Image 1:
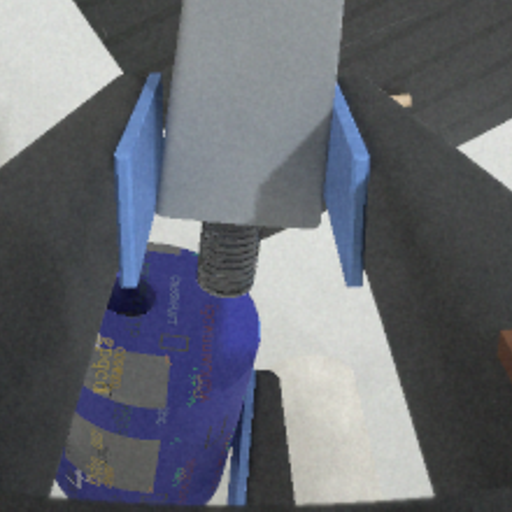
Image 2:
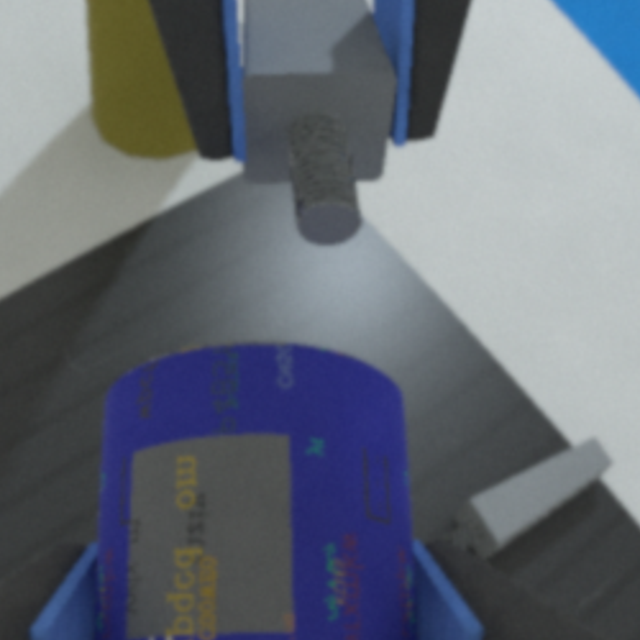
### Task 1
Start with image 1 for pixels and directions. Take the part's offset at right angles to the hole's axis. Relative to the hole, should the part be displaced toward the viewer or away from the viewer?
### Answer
Away from the viewer
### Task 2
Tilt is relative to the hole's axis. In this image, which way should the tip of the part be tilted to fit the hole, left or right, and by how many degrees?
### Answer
Left, 3 degrees
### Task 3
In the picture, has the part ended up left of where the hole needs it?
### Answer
No
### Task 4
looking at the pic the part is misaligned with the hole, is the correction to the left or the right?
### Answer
to the left
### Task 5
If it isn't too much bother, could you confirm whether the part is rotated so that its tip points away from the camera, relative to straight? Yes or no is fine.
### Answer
No
